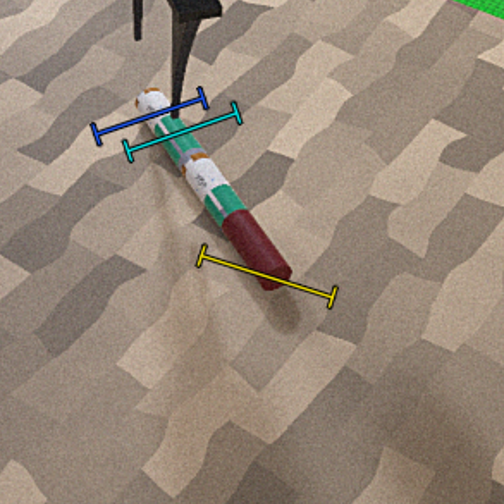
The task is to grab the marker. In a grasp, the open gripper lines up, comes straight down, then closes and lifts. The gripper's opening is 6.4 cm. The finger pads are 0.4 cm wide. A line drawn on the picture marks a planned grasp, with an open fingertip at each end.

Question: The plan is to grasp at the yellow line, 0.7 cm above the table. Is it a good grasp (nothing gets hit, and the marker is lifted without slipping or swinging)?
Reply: No.
